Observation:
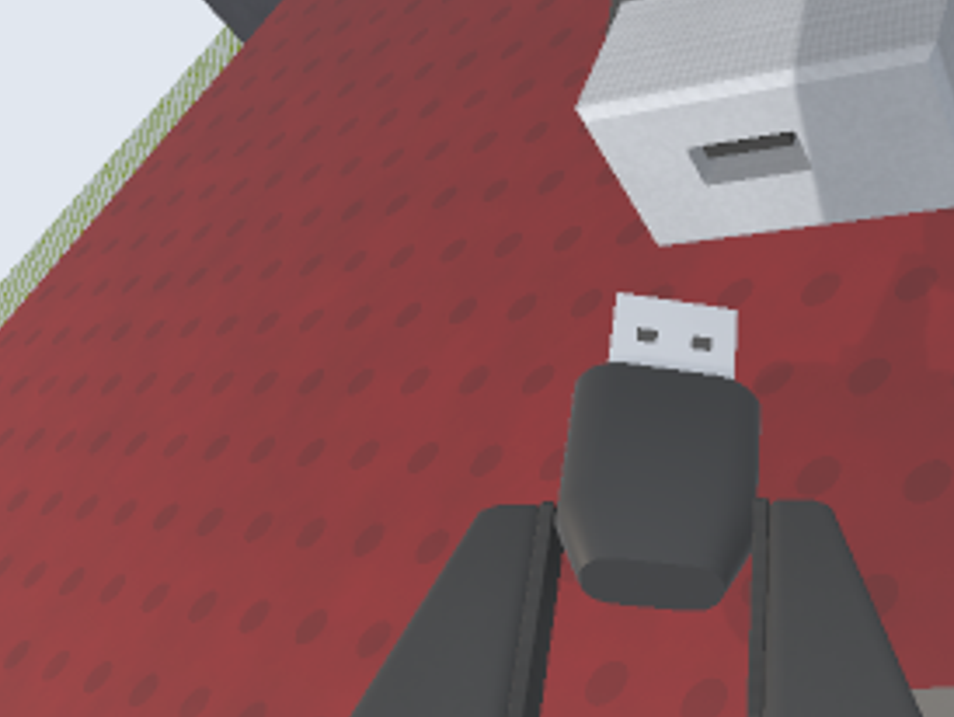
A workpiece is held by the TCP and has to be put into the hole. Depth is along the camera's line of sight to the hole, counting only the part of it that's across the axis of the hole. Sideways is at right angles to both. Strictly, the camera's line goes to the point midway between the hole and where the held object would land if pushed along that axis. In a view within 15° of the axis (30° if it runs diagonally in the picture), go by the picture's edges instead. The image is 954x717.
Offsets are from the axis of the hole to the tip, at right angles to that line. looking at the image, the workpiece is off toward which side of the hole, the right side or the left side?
the left side

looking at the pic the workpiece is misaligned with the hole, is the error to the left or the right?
to the left

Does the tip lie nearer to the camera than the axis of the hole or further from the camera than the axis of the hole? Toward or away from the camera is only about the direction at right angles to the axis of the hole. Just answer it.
Further

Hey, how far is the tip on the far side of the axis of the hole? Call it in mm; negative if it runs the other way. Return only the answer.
9.6

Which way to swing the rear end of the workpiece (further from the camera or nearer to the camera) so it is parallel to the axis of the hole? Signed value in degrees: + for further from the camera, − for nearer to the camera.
9

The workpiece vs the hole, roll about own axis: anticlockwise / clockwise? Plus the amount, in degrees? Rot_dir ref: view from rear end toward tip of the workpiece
Clockwise, 31°

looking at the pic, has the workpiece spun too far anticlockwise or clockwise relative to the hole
clockwise

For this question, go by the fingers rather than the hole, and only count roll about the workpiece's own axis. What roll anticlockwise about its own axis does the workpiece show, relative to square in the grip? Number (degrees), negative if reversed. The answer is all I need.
-12

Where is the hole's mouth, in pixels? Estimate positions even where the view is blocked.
(749, 159)

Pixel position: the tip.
(676, 316)

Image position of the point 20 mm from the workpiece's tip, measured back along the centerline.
(662, 465)

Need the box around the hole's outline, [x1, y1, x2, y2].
[685, 130, 812, 186]

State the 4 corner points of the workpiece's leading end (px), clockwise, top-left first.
(617, 290), (737, 308), (732, 341), (615, 324)

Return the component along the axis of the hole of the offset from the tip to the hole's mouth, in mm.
14.3 mm

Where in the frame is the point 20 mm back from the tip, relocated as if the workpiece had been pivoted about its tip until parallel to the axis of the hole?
(621, 474)

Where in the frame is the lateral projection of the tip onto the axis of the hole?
(714, 262)

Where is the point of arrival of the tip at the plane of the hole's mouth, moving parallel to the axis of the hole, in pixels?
(710, 217)
